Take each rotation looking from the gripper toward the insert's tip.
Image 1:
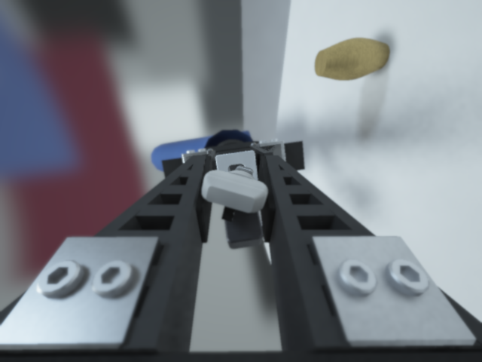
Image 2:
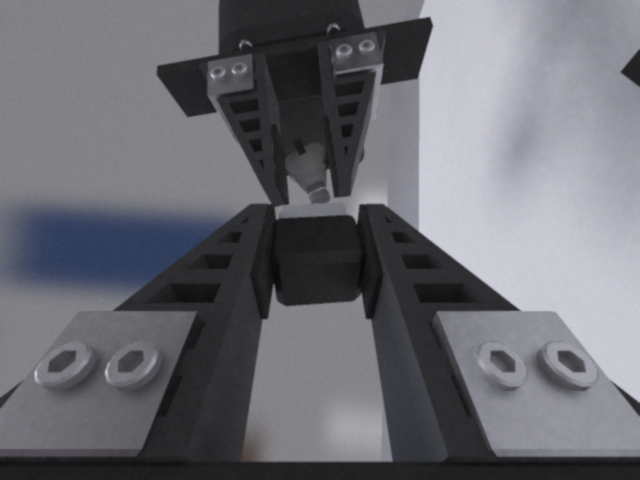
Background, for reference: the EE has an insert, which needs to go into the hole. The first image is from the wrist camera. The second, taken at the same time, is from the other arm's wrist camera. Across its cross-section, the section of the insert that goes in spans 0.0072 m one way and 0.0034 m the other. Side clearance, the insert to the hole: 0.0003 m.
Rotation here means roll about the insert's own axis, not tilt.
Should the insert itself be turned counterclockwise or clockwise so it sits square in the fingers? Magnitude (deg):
counterclockwise, 13.8°

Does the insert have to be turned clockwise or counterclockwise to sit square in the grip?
counterclockwise
